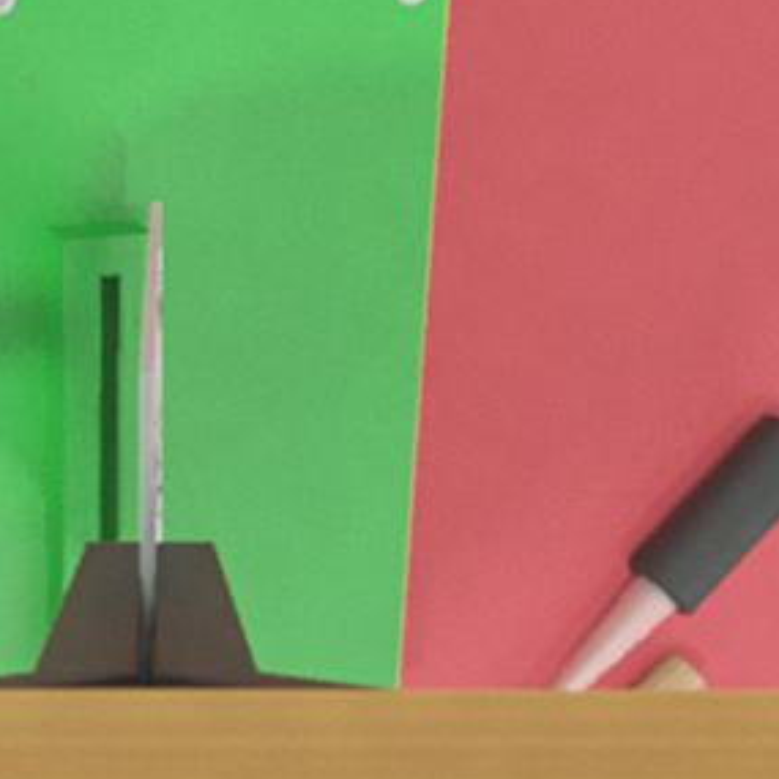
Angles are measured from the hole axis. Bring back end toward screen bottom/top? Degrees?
Toward screen bottom, 6°
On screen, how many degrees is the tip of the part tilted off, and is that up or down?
6°, down
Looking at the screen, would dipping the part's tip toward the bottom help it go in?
No
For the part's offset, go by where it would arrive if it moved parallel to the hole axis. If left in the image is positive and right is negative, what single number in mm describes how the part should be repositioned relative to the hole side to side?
+2.5 mm
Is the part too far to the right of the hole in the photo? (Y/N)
Y
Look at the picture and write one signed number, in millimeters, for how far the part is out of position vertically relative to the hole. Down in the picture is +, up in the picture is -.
-10.6 mm
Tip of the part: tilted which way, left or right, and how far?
21° to the right
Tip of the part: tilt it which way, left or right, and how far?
21° to the left
